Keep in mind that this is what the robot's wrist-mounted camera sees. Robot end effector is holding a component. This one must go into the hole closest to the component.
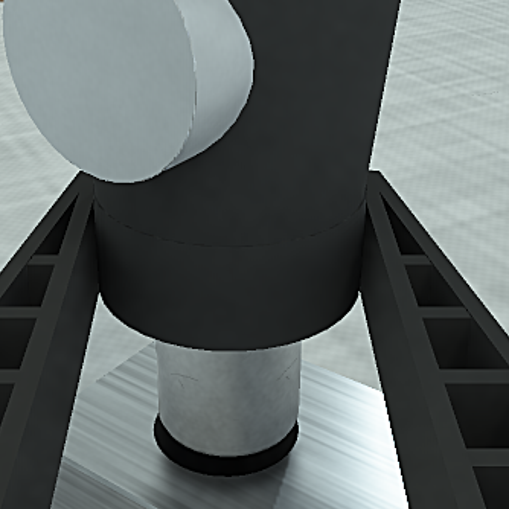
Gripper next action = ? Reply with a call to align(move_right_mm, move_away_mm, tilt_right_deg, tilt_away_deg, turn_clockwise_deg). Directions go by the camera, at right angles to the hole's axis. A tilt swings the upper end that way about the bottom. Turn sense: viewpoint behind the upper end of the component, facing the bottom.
align(-0.3, 0.3, 0, 0, 0)
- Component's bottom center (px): (228, 411)
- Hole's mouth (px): (226, 426)
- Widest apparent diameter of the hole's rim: 145 px
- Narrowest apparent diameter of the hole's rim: 94 px
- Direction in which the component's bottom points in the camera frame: [0.00, 0.90, 0.43]
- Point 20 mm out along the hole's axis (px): (226, 295)
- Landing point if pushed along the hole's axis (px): (228, 427)
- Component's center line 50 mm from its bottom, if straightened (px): (229, 37)
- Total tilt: 0°
